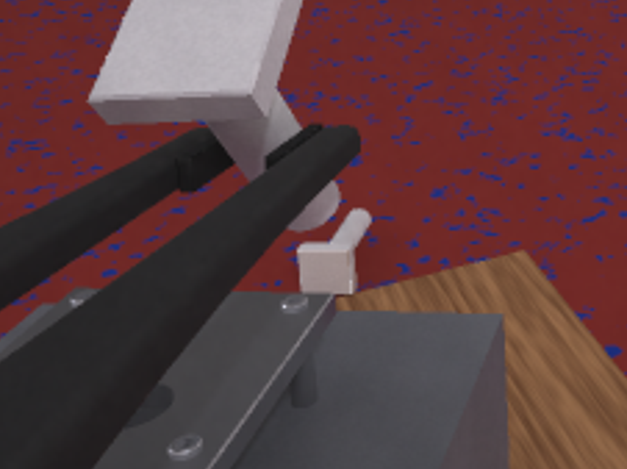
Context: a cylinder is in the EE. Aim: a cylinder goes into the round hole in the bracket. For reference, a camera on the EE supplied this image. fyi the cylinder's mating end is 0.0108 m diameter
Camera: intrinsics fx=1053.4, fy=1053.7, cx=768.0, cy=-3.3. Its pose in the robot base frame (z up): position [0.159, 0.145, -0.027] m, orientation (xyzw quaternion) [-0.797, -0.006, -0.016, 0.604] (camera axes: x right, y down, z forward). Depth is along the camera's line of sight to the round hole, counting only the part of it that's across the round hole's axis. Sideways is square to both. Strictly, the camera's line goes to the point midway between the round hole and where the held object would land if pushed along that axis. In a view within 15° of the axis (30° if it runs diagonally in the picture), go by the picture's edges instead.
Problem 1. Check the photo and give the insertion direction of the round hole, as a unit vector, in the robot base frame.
[0.00, 0.00, -1.00]

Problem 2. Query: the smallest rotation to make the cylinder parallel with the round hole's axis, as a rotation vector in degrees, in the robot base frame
[-34, 2, 0]

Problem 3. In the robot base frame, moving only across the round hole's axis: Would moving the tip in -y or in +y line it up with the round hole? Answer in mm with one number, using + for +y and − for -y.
-18.7

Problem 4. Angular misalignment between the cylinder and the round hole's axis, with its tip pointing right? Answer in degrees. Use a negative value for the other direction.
17

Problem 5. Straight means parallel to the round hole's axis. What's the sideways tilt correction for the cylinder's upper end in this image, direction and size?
Right, 17°

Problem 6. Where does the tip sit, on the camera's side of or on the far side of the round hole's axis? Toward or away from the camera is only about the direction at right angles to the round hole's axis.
Far side

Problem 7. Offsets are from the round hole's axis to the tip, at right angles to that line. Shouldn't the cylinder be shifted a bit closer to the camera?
Yes

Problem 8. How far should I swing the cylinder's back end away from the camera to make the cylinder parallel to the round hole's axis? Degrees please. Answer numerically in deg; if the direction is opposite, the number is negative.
30

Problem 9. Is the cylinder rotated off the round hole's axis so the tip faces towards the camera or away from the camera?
Away

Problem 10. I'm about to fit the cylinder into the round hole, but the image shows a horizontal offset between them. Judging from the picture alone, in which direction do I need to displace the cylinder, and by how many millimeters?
Left, 29.9 mm.

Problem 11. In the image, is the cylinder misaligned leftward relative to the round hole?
No

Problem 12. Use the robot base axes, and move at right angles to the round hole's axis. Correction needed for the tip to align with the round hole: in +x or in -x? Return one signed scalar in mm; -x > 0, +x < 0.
23.8
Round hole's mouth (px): (133, 405)
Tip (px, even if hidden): (310, 206)
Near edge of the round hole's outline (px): (133, 426)
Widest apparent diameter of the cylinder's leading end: 52 px
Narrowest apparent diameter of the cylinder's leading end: 38 px
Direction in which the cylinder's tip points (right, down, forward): [0.00, 0.64, 0.77]
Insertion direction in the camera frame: [-0.03, 0.96, 0.27]
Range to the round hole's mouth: 21.5 cm
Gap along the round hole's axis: 27.3 mm
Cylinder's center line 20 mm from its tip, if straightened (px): (300, 100)
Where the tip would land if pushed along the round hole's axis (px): (323, 342)
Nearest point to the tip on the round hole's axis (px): (111, 257)
